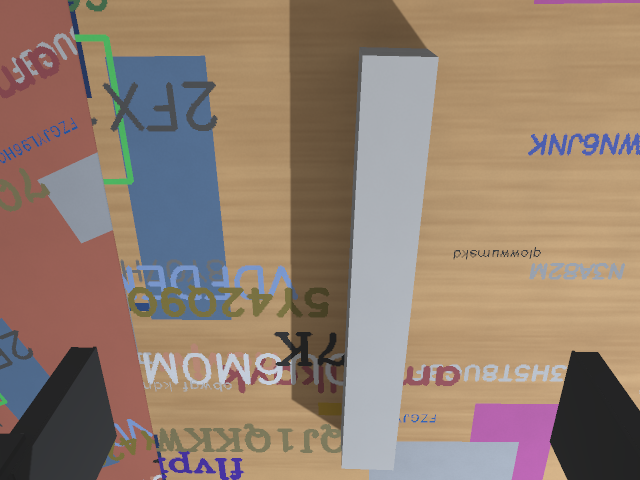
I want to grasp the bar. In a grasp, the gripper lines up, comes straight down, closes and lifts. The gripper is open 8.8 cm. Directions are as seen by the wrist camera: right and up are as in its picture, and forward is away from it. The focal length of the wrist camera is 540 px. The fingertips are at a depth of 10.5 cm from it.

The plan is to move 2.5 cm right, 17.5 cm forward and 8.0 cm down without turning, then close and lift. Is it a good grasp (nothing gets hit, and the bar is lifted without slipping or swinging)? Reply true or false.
true

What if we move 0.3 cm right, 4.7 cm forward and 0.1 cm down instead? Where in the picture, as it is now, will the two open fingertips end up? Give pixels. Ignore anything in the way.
(184, 348) and (497, 351)

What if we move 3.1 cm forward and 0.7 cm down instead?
(155, 385) and (504, 389)

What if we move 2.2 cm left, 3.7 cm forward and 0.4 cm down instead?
(79, 368) and (414, 371)
